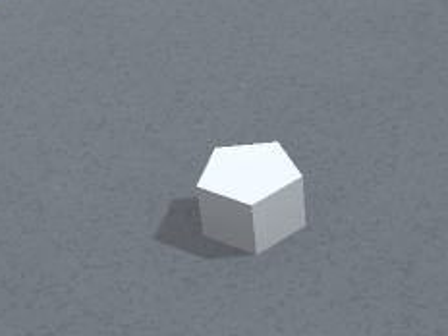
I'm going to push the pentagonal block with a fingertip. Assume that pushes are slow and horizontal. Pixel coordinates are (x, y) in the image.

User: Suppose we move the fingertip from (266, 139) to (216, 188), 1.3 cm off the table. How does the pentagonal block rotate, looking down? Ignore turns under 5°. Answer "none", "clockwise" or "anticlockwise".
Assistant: anticlockwise
